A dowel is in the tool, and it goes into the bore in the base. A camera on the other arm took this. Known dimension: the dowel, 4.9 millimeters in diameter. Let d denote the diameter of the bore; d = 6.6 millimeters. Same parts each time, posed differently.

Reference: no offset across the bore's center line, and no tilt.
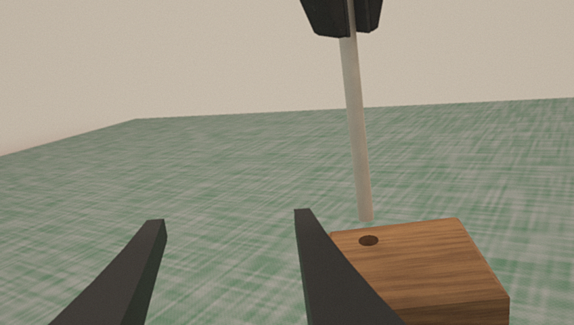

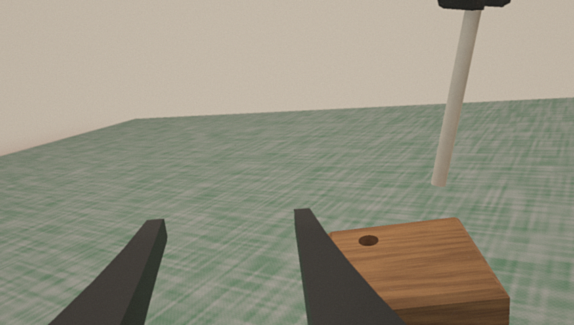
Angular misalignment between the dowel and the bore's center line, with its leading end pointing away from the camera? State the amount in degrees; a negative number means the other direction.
-8
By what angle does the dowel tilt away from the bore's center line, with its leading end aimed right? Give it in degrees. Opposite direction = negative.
-13
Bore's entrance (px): (368, 240)
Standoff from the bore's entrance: 9.7 mm

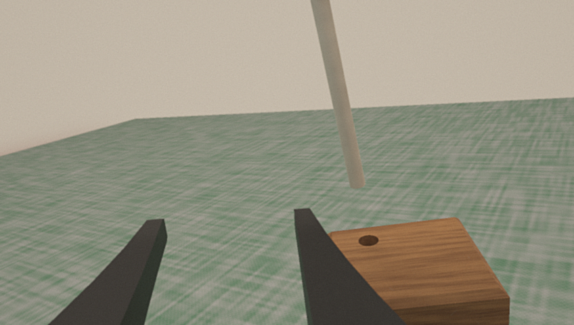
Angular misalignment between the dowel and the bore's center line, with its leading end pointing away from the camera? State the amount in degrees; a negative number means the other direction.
4
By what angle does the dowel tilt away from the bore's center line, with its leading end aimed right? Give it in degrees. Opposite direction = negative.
5
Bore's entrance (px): (368, 240)
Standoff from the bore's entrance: 20.4 mm

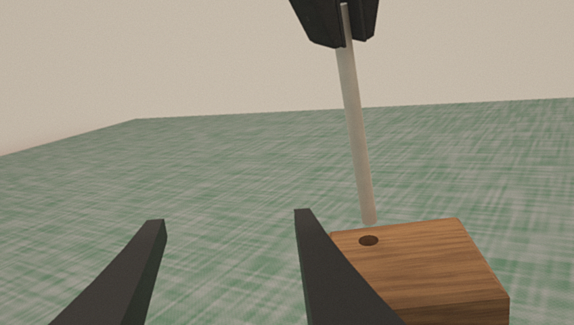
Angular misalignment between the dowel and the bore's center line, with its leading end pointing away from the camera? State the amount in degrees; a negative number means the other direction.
3
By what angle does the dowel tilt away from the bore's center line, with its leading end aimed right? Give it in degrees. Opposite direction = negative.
2
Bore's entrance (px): (368, 240)
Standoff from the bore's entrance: 7.0 mm

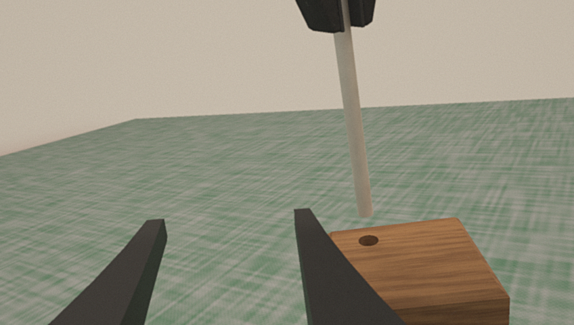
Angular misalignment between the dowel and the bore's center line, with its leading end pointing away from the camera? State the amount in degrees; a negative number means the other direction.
1
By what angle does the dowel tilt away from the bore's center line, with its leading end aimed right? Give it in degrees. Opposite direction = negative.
1
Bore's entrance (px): (368, 240)
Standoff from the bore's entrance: 10.1 mm
